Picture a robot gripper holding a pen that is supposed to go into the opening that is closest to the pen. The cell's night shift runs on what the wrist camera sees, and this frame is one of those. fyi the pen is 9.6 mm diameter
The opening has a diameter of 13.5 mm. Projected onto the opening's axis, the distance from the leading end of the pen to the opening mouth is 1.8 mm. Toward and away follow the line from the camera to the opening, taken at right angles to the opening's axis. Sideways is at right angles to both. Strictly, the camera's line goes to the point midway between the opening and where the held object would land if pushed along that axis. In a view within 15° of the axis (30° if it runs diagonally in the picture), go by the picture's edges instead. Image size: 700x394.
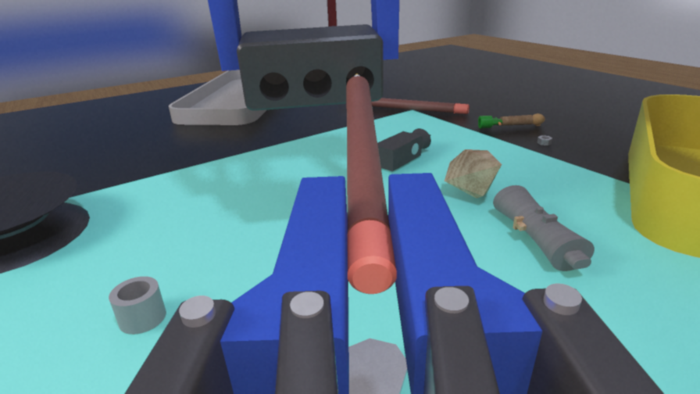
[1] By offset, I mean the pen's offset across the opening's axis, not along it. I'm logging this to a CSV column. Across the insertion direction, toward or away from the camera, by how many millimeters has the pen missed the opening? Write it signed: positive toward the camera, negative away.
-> 3.6
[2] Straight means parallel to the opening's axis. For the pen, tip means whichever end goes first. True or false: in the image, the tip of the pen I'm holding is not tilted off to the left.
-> True
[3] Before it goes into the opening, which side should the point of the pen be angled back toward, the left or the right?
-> It should be angled back toward the left.
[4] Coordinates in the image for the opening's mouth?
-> [360, 80]
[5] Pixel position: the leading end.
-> [356, 75]
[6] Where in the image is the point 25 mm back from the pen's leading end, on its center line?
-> [358, 91]
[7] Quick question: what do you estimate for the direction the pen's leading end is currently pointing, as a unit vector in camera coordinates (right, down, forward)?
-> [-0.01, -0.51, 0.86]
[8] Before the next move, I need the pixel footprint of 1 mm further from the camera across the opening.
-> 2.1
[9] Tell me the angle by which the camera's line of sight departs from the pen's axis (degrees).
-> 15°
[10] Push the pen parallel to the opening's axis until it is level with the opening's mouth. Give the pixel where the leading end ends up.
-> [356, 73]
